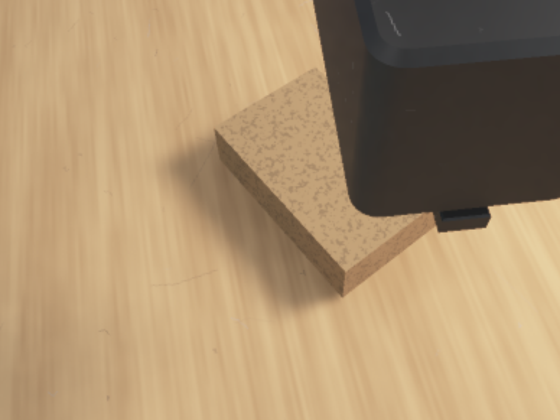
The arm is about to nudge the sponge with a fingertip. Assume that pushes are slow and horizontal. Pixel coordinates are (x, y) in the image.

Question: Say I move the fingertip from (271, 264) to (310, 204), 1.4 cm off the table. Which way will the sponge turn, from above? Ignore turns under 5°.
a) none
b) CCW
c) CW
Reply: a
